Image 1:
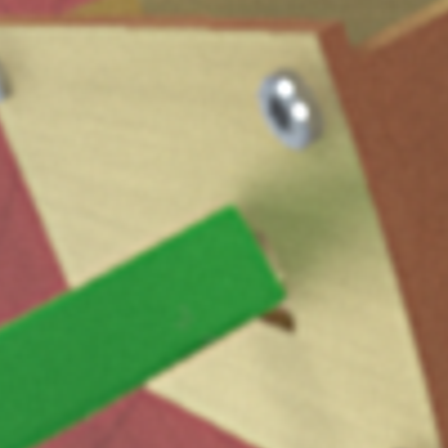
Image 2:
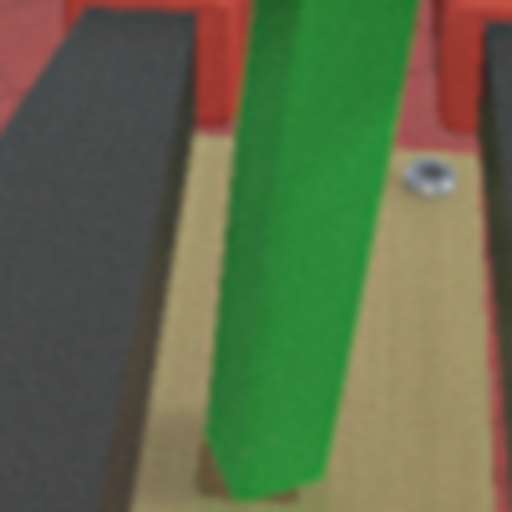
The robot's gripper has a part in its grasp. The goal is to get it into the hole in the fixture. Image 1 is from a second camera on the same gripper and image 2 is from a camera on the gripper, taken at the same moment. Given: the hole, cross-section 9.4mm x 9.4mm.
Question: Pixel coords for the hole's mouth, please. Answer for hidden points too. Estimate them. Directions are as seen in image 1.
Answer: x=254, y=276
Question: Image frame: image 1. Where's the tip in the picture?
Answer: x=238, y=265
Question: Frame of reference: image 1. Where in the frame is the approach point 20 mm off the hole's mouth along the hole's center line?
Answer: x=59, y=385
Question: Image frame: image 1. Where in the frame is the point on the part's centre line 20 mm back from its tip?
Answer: x=52, y=370
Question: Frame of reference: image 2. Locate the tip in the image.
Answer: x=264, y=452
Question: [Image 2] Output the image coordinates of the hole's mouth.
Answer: x=249, y=461
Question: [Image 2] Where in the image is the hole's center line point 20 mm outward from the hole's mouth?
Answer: x=259, y=312
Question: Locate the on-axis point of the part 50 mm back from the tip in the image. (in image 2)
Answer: x=322, y=69
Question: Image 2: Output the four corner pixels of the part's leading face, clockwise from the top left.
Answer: x=200, y=426, x=292, y=401, x=330, y=477, x=236, y=505
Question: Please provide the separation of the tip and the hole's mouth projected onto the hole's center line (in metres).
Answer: 0.0008 m
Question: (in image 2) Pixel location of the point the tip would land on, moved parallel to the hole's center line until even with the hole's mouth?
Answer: x=264, y=457
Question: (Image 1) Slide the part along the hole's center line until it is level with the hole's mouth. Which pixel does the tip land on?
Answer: x=245, y=261
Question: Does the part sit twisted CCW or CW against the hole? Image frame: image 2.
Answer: It sits twisted 26° CCW.
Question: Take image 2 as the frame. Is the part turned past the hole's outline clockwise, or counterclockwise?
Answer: counterclockwise
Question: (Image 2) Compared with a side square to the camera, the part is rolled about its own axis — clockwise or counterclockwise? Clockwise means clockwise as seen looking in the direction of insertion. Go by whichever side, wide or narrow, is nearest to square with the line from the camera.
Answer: Counterclockwise
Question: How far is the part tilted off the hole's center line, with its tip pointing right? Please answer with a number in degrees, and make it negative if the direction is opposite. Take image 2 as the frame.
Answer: -2
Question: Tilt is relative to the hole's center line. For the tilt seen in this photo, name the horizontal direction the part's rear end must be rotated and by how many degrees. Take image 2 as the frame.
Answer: Left, 2°
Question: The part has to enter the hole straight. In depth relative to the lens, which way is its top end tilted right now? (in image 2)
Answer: Toward the lens
